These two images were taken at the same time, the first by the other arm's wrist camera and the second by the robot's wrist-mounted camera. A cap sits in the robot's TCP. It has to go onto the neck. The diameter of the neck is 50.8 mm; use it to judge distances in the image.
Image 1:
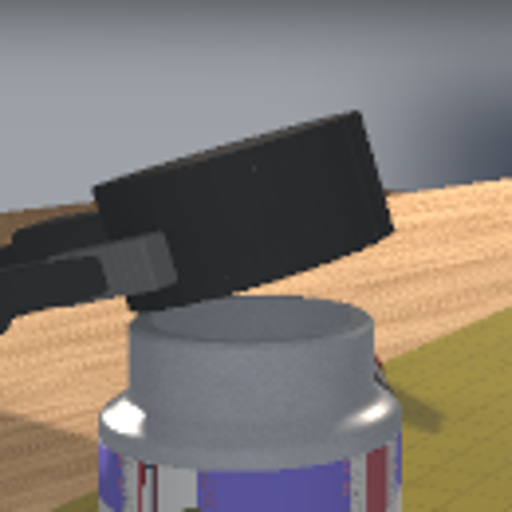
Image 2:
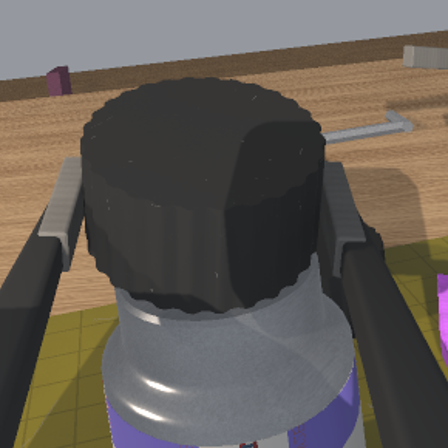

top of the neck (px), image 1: [253, 317]
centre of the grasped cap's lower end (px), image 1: [264, 268]
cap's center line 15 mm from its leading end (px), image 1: [243, 200]
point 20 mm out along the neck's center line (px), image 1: [253, 223]
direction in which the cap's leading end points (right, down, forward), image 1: [0.27, 0.96, 0.09]
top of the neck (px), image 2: [215, 264]
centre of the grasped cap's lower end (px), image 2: [201, 224]
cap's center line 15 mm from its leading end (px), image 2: [202, 173]
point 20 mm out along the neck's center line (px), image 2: [205, 187]
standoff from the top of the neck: 10 mm
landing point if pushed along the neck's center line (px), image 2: [207, 263]
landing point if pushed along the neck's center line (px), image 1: [263, 316]
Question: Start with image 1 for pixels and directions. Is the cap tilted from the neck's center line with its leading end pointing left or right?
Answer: right
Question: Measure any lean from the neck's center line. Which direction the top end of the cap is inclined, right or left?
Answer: It is inclined to the left.
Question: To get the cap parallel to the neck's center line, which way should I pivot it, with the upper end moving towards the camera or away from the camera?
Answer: towards
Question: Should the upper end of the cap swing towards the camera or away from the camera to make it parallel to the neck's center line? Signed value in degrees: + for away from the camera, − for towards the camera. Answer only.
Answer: -4.0
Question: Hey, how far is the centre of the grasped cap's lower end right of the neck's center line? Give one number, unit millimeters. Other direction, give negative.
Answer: 2
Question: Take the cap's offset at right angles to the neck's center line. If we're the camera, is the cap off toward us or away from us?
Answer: away from us
